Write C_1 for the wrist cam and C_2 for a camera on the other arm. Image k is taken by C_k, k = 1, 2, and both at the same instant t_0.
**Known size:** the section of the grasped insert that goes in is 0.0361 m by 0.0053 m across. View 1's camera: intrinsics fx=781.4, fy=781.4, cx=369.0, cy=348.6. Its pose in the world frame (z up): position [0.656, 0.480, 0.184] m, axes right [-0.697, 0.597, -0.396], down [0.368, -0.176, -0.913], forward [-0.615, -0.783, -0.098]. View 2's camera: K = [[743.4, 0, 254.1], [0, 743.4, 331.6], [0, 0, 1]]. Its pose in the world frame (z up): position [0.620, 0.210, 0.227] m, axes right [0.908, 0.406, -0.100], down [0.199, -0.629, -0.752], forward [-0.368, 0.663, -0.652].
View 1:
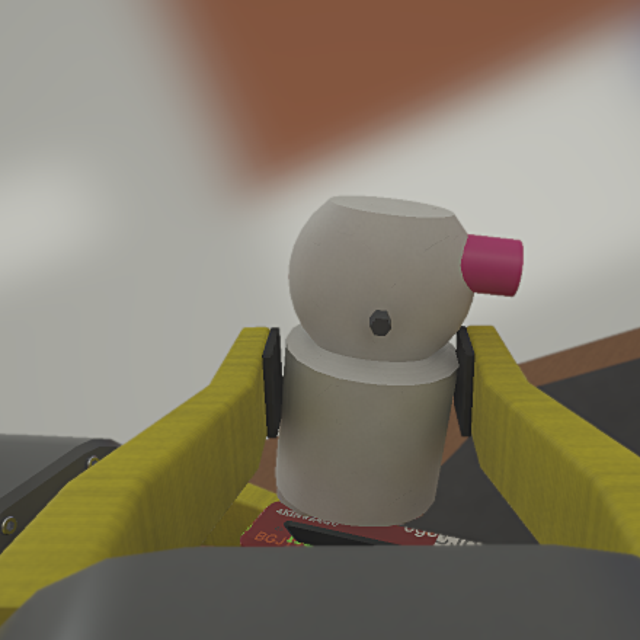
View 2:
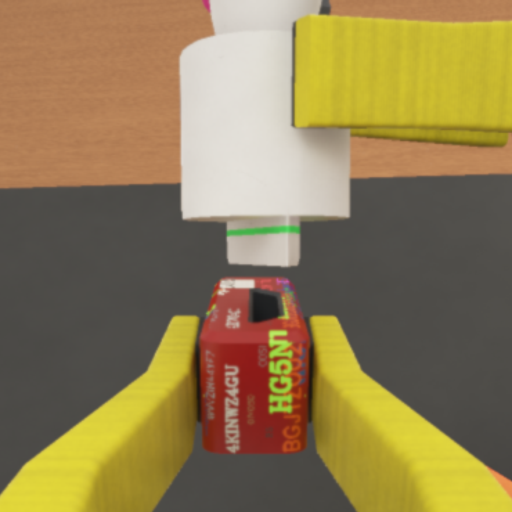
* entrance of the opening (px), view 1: (351, 544)
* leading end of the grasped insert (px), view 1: (351, 514)
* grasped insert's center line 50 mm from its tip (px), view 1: (377, 318)
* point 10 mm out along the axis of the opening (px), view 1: (350, 508)
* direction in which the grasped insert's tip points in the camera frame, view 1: [-0.12, 0.90, 0.41]
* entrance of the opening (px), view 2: (265, 303)
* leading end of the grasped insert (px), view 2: (265, 264)
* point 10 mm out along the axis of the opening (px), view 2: (265, 257)
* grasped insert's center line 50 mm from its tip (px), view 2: (264, 23)
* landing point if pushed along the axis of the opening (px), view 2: (265, 303)
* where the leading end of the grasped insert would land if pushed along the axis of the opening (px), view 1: (352, 544)
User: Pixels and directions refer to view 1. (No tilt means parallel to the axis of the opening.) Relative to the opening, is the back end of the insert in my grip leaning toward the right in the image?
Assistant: Yes
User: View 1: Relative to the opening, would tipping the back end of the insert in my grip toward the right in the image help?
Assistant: No
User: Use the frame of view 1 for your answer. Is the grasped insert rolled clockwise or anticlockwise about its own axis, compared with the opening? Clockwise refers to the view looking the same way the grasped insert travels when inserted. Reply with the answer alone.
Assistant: anticlockwise
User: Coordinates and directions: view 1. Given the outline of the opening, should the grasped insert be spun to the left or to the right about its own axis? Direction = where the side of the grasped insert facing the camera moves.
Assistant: left
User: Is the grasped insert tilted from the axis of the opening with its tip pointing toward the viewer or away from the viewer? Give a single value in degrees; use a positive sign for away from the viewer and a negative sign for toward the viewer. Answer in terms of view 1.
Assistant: 3
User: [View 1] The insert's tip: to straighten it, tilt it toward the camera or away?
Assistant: Toward, by 3°.
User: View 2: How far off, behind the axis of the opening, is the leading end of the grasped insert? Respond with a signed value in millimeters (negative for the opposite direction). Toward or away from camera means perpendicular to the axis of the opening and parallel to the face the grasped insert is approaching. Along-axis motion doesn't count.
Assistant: 0.2
